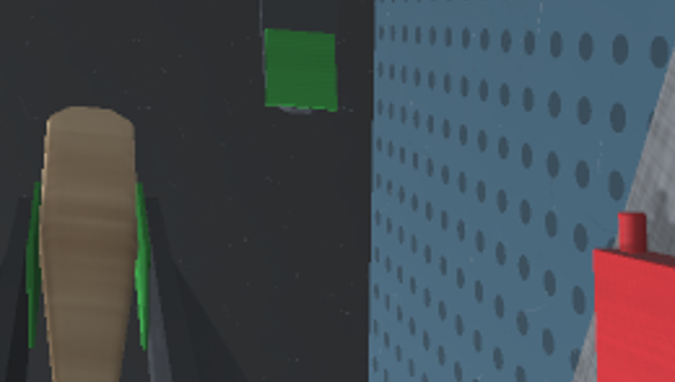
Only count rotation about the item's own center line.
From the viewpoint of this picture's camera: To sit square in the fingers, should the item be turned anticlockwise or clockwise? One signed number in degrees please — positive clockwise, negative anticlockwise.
-6

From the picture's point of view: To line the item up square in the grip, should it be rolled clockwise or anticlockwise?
anticlockwise
